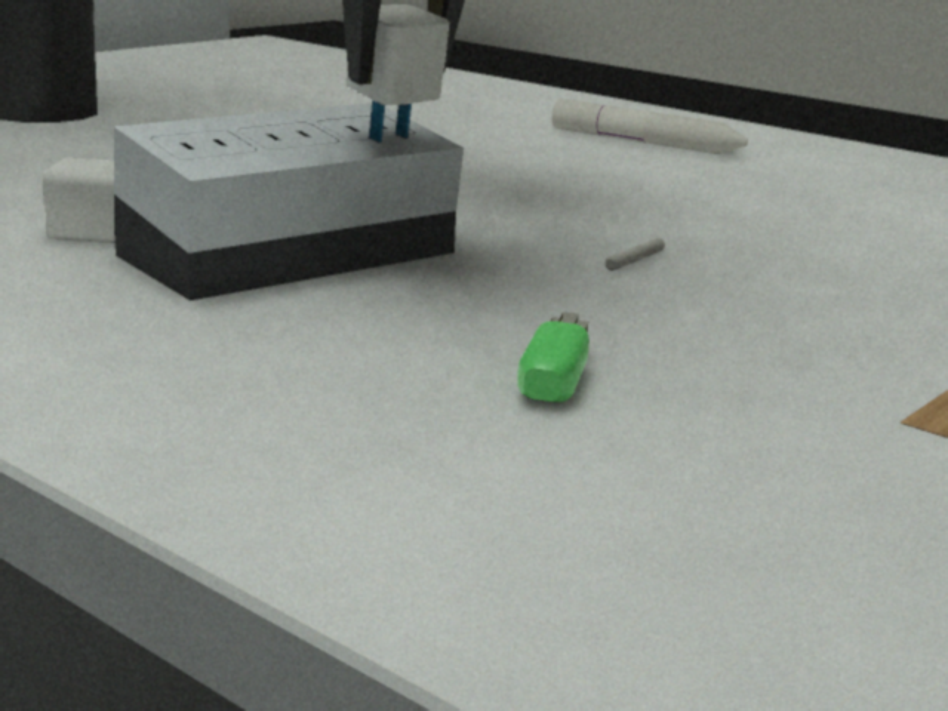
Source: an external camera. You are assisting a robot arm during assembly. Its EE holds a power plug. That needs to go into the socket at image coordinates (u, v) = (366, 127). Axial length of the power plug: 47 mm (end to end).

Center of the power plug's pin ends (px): (388, 138)
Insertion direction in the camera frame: [-0.12, 0.89, 0.45]
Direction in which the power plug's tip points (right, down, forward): [-0.13, 0.88, 0.45]
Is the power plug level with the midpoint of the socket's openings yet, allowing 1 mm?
Yes
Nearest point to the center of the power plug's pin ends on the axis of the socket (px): (366, 126)
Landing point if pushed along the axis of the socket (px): (388, 139)
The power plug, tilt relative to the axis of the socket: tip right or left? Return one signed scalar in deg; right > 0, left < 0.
0
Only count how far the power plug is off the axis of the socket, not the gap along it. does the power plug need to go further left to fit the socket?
yes
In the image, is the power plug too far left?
No
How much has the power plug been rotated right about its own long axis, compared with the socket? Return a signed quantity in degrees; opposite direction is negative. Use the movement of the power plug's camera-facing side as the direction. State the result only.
+4
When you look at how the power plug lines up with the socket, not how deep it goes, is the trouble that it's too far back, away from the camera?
No
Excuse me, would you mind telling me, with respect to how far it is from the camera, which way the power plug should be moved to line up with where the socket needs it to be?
Farther from the camera
